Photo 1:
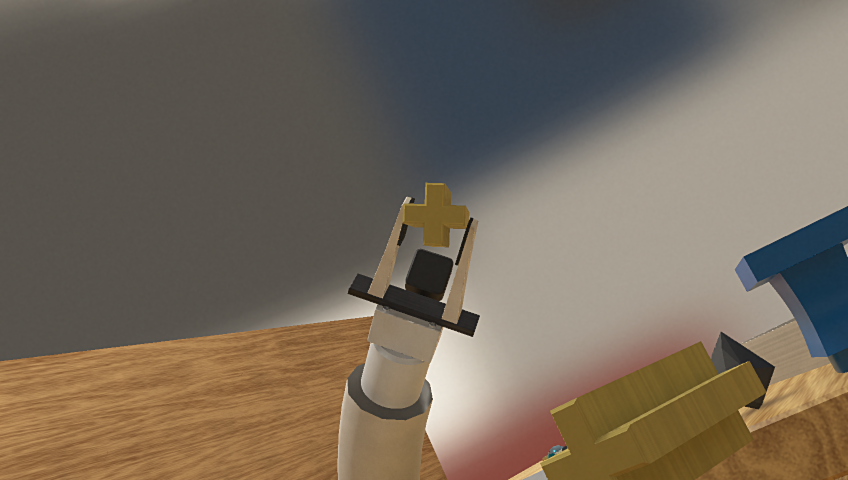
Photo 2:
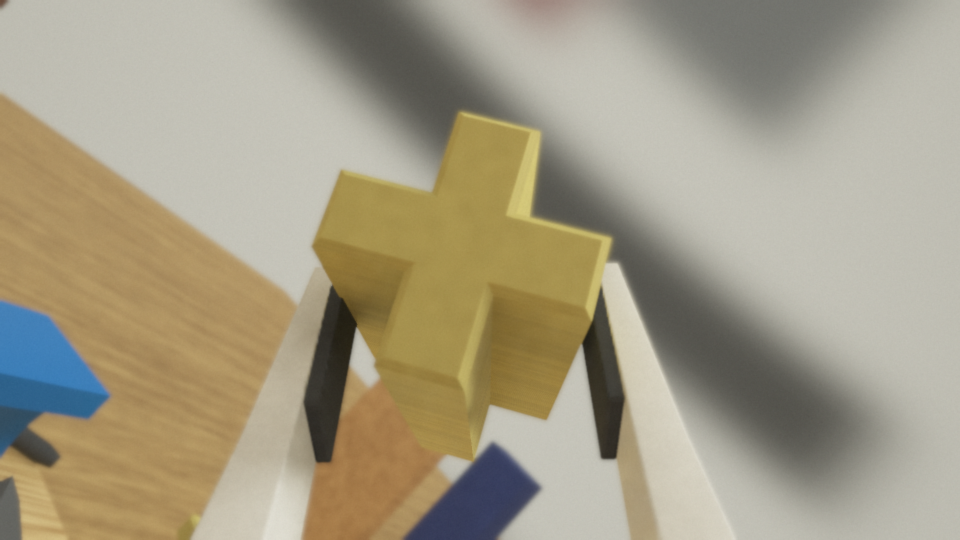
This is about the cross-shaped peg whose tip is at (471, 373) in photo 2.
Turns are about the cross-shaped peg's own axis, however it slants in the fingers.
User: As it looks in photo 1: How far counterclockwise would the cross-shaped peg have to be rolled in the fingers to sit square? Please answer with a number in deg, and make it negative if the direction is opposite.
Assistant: -16.5
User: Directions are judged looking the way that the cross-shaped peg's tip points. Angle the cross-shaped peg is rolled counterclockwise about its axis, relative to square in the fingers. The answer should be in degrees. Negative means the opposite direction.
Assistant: -16.5
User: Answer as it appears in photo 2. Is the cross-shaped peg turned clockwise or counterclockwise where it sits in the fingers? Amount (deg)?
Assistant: Clockwise, 16.5°
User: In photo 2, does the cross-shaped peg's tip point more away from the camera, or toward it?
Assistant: Away
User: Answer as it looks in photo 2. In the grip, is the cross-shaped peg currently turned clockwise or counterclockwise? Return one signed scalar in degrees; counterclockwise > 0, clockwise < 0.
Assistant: -16.5
